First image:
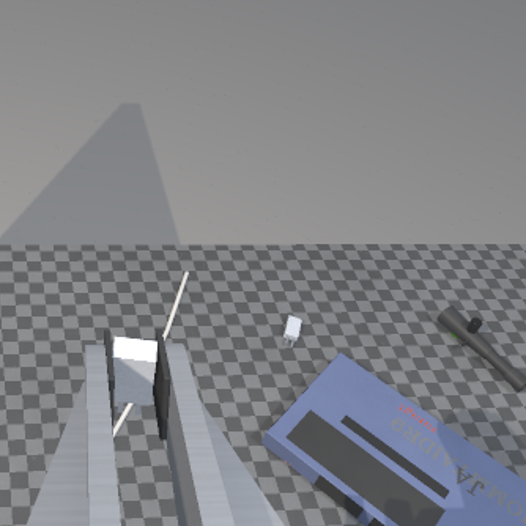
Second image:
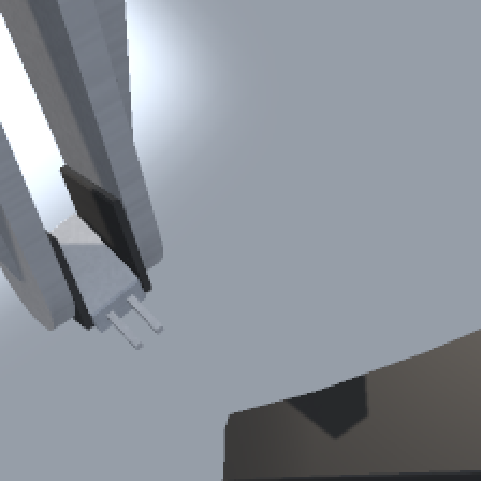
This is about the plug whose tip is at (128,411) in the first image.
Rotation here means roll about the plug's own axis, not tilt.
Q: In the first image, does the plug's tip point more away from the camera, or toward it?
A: Away
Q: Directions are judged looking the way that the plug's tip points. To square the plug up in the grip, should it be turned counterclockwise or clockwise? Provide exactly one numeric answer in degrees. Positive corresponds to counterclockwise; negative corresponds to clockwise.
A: 9
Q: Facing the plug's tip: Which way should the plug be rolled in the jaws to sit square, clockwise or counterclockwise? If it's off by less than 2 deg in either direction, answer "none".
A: Clockwise
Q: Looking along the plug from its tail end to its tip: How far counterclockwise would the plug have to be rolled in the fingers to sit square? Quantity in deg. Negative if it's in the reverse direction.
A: 9
